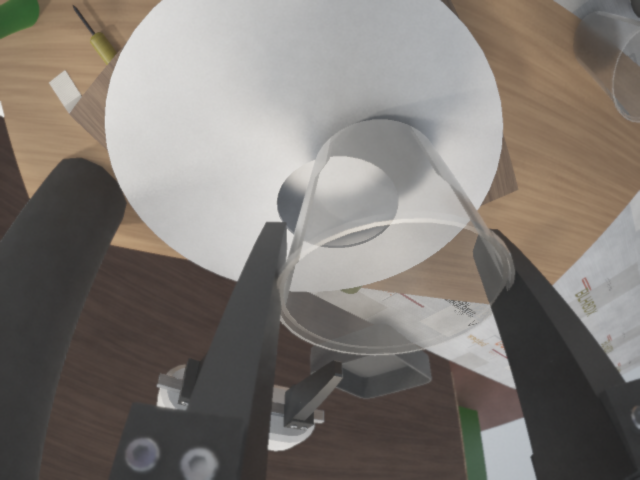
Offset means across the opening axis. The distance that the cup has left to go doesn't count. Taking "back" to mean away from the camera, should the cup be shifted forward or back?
back
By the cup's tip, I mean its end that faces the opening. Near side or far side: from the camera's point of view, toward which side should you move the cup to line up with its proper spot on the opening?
Far side
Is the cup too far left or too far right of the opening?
right
